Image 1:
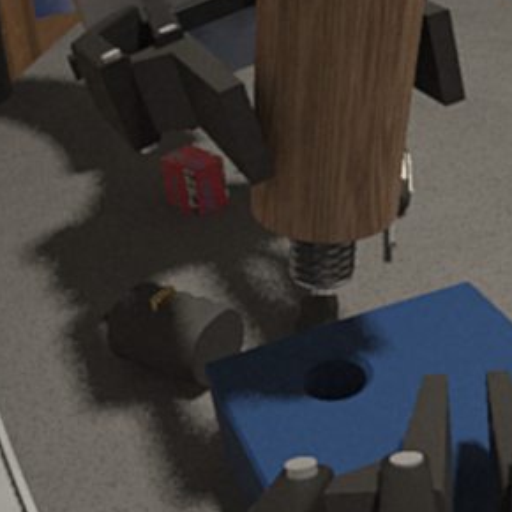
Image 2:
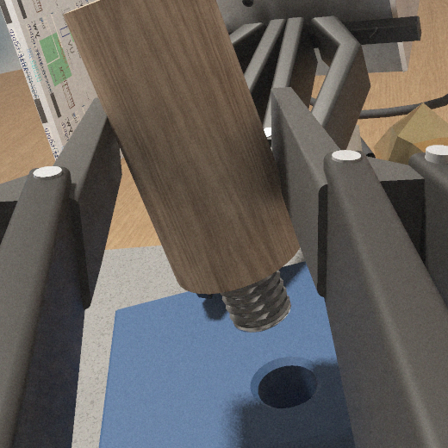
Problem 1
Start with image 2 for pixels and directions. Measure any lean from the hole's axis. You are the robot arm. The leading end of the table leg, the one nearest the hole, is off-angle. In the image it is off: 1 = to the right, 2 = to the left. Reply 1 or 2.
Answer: 1
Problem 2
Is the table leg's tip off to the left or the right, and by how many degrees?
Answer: The right, 6°
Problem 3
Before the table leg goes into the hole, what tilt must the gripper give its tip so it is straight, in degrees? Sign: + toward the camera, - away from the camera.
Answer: -3°
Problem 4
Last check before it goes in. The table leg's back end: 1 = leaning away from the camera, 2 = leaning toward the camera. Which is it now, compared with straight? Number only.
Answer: 1
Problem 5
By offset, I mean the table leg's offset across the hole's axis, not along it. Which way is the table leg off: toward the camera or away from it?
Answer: Toward the camera, 6.1 mm.
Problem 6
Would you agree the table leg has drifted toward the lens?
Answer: Yes
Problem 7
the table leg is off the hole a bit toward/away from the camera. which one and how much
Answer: toward, 6.1 mm
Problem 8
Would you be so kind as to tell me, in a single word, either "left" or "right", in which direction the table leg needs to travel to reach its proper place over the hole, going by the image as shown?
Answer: right
